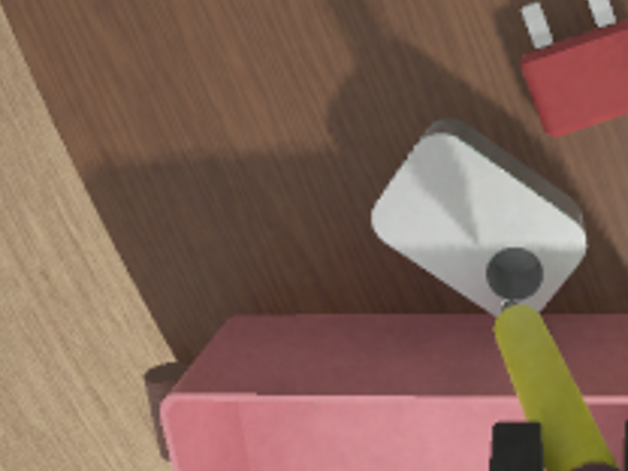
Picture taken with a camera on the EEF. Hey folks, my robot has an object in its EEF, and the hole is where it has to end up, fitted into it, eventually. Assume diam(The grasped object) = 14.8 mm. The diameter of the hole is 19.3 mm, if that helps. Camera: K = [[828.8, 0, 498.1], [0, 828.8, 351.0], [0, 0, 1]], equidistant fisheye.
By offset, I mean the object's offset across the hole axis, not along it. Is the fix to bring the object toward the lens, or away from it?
Toward the lens, 4 mm.
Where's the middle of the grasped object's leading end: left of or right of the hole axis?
left
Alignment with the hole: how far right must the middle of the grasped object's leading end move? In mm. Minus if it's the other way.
2
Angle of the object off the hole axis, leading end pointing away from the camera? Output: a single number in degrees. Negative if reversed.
1
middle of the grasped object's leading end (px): (506, 300)
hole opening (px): (514, 274)
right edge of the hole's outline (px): (543, 276)
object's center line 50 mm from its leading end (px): (536, 369)
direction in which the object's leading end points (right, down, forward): [-0.15, -0.42, 0.89]
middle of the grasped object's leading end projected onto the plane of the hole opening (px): (508, 284)
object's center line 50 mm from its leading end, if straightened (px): (501, 371)
